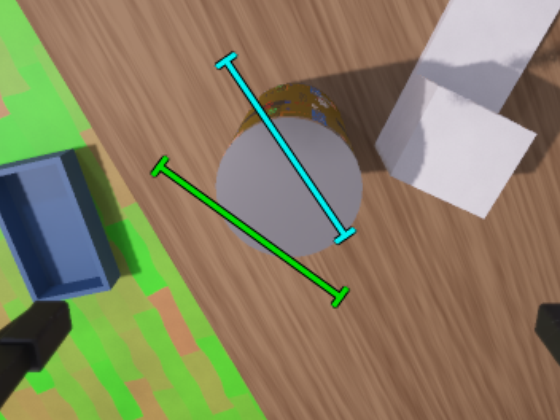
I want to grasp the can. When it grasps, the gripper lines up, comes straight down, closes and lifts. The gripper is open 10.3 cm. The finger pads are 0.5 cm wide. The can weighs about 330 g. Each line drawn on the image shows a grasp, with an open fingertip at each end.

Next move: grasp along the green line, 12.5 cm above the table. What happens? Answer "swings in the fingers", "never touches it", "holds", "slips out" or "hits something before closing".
never touches it
